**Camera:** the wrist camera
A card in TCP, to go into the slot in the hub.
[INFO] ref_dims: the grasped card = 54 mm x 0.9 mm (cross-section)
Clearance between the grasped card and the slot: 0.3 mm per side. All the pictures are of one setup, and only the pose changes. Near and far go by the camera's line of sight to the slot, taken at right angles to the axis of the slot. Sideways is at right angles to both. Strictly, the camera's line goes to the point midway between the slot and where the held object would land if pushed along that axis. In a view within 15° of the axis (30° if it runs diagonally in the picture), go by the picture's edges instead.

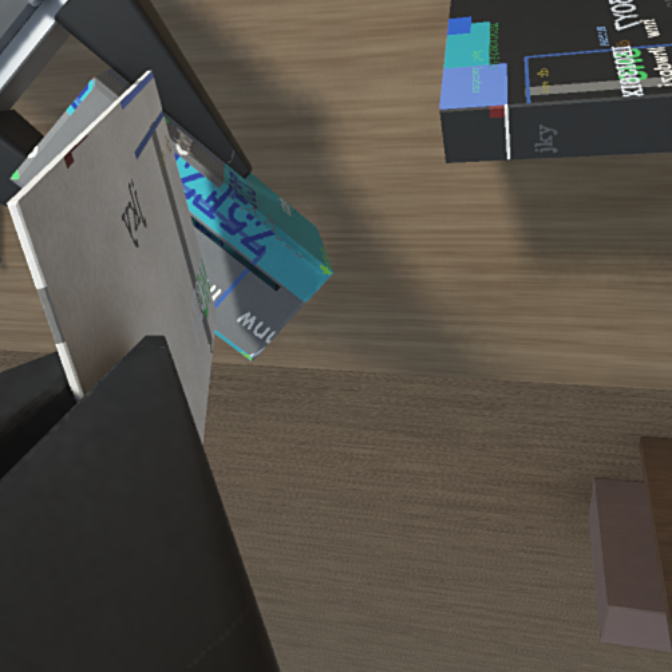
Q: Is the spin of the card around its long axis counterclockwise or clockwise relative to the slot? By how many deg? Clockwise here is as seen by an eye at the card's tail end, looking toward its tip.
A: Clockwise, 37 degrees
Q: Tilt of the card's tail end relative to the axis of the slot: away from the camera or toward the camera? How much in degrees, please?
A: Away, 3 degrees
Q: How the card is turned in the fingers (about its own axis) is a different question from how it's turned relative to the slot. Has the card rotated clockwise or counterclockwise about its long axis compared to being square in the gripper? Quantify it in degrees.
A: Counterclockwise, 11 degrees
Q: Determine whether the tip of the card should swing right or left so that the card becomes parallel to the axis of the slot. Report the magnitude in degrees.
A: Left, 1 degree
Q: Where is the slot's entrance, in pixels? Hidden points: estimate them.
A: (186, 216)
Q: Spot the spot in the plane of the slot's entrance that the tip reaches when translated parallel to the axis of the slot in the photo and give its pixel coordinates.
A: (187, 186)

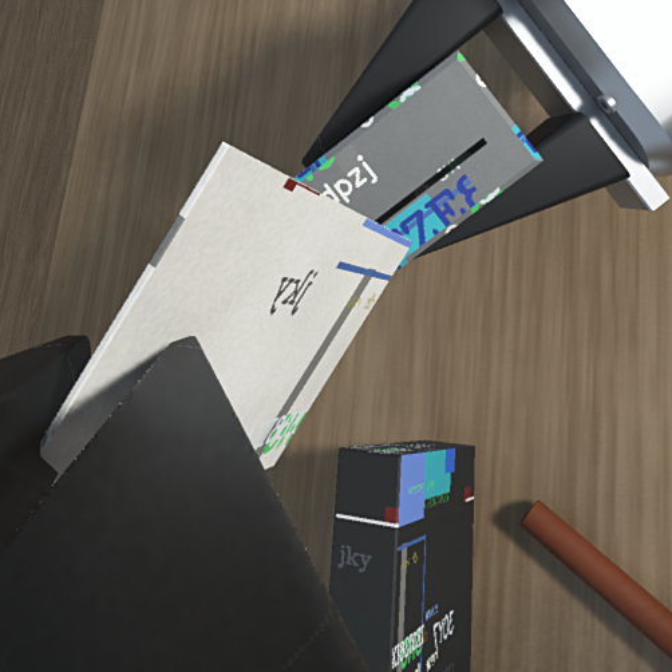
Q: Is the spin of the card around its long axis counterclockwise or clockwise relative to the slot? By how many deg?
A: Counterclockwise, 21 degrees
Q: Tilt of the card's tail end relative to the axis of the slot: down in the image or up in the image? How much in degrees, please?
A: Up, 15 degrees
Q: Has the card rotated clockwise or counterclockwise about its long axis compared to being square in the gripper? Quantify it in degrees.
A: Clockwise, 34 degrees
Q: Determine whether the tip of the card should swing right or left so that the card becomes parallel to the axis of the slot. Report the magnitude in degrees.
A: Left, 16 degrees
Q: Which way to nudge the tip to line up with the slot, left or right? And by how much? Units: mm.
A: Right, 8 mm
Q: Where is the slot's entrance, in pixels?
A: (381, 219)
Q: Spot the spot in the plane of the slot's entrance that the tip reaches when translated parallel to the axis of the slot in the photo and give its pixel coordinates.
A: (342, 338)

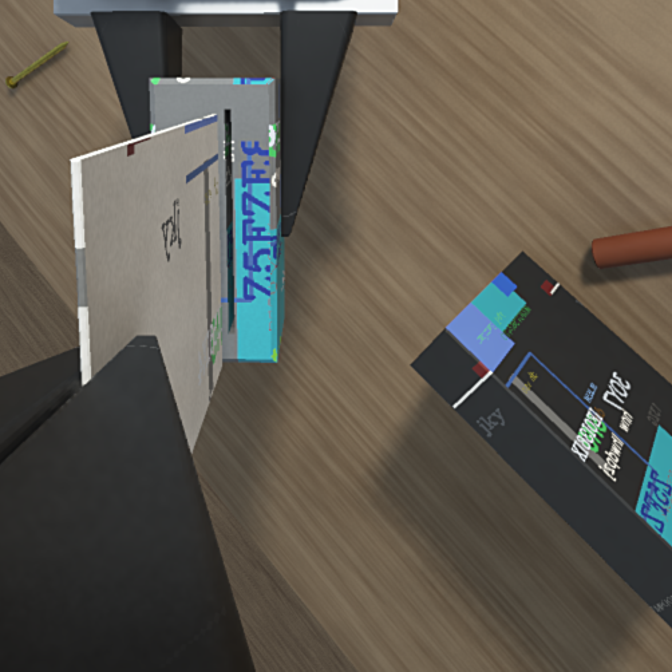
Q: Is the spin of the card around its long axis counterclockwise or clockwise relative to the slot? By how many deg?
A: 0 degrees
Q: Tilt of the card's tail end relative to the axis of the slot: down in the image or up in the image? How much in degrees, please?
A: 0 degrees
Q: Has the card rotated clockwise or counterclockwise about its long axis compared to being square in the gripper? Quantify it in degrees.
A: 0 degrees
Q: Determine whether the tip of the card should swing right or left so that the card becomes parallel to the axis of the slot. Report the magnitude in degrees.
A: 0 degrees
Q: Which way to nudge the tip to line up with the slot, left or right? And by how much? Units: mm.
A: 0 mm
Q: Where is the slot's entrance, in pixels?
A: (229, 224)
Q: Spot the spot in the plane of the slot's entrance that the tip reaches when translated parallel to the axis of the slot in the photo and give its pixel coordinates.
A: (229, 224)

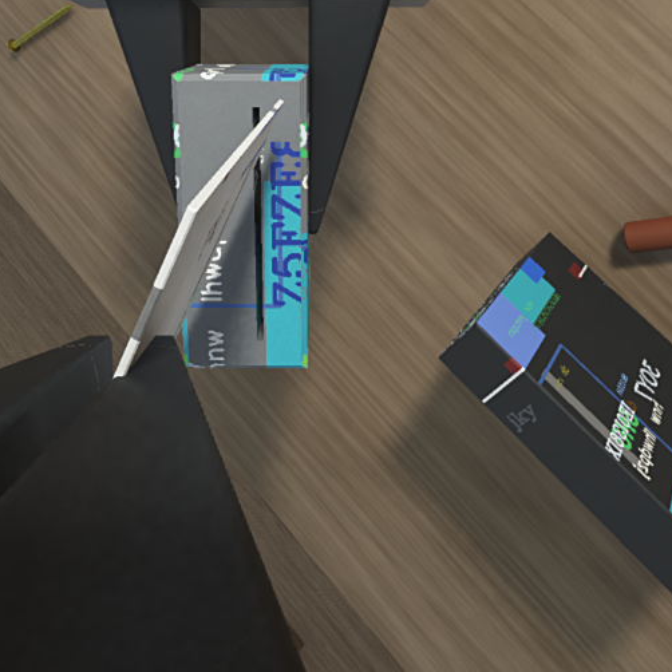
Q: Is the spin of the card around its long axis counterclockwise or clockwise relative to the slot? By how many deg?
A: Clockwise, 25 degrees
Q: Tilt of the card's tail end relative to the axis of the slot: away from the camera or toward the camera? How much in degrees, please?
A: Away, 1 degree
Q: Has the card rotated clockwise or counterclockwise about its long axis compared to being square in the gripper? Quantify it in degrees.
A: Clockwise, 25 degrees
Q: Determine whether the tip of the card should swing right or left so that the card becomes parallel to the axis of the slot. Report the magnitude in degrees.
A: Left, 2 degrees
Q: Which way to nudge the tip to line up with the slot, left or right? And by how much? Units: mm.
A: Right, 7 mm
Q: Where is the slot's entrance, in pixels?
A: (258, 228)
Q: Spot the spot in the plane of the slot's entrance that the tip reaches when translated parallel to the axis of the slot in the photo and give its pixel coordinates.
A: (235, 204)

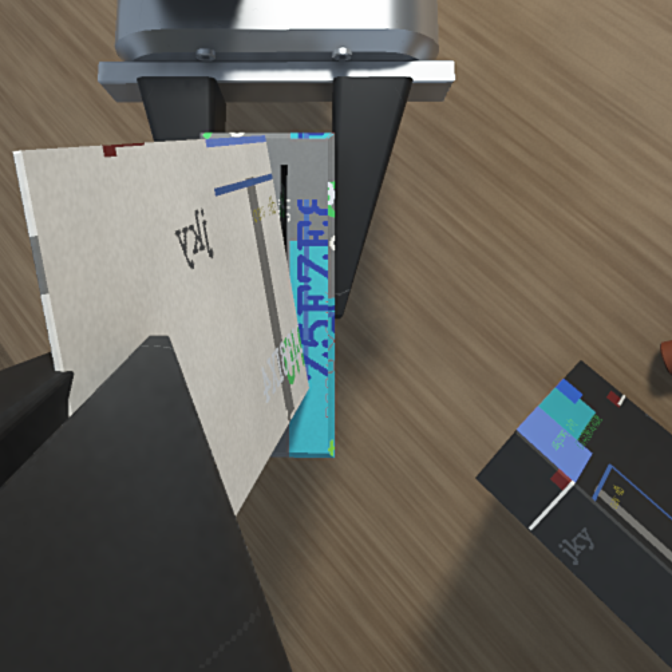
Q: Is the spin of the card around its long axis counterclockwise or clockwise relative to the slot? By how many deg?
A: Counterclockwise, 9 degrees
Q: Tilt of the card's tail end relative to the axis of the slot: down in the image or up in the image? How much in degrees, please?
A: Down, 9 degrees
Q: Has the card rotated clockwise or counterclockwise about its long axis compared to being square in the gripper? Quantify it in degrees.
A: Counterclockwise, 10 degrees
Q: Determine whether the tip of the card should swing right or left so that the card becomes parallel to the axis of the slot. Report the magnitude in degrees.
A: Left, 11 degrees
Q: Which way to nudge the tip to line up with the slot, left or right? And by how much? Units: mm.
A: Left, 1 mm
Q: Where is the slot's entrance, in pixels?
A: (283, 291)
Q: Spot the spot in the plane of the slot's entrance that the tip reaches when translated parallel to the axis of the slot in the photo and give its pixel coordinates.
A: (286, 262)

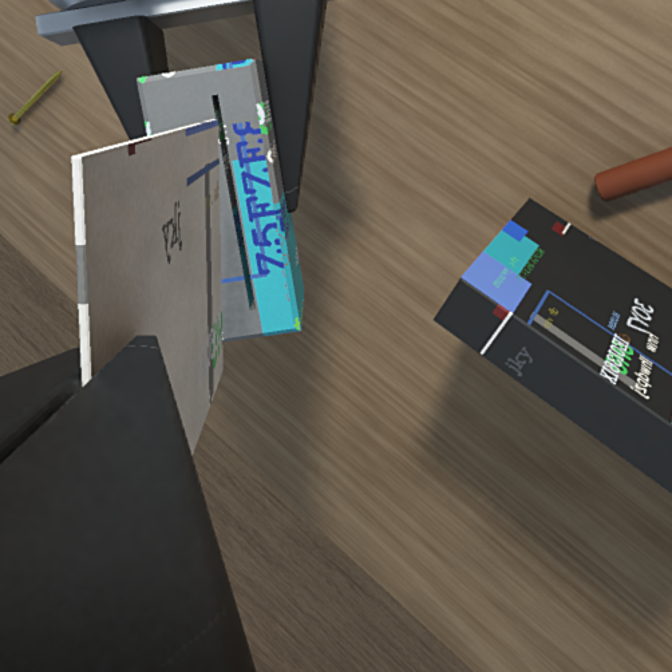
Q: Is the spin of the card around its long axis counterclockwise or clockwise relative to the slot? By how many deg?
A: Clockwise, 9 degrees
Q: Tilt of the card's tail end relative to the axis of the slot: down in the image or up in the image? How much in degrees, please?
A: Up, 1 degree
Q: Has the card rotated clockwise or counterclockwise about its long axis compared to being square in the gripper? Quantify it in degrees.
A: 0 degrees
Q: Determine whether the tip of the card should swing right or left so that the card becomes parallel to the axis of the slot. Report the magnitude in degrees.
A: 0 degrees
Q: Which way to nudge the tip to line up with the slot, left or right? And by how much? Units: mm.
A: 0 mm
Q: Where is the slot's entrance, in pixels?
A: (234, 204)
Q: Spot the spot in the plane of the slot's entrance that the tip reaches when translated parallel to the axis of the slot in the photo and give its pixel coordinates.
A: (234, 222)
